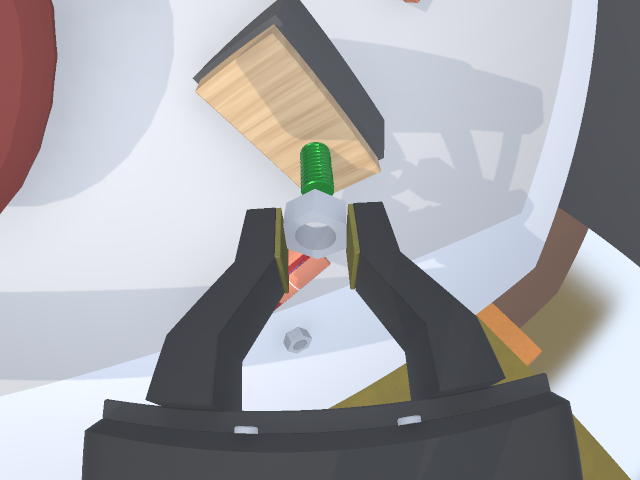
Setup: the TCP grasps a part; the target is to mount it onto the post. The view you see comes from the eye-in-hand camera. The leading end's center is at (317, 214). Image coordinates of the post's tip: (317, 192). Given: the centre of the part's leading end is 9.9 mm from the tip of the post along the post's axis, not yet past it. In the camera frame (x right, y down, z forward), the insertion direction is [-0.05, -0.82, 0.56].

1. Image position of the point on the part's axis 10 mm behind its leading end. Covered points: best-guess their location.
(315, 236)
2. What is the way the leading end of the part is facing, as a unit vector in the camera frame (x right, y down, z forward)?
[0.04, -0.74, 0.67]
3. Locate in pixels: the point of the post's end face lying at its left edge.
(301, 193)
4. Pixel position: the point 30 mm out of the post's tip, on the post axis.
(322, 267)
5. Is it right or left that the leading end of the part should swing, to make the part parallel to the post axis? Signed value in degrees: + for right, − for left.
-5
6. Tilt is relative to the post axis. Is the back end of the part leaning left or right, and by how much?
Left, 5°
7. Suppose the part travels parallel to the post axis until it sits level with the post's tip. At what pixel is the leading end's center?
(315, 192)
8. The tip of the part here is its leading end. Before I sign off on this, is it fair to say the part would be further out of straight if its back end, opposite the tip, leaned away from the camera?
No
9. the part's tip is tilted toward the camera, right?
no
